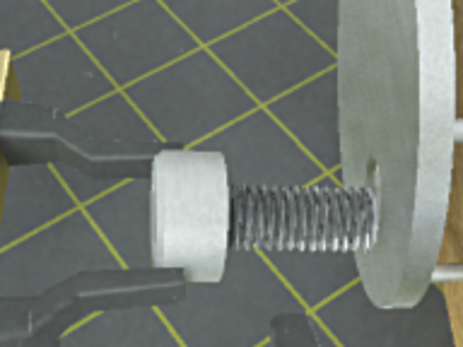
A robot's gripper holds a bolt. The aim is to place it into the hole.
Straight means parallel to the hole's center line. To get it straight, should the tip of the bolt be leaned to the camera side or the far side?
Lean it 8° to the camera side.
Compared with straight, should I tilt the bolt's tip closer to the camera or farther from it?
Closer to the camera.
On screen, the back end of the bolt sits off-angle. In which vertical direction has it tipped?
Up
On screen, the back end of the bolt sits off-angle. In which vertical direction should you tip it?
Down
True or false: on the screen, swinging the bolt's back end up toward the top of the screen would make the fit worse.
True
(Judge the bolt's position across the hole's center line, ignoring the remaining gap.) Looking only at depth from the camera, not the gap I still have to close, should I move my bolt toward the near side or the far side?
Toward the far side.
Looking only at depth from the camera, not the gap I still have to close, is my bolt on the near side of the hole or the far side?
It's on the near side.
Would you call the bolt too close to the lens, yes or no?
Yes
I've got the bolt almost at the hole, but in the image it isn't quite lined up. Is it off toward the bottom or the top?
bottom
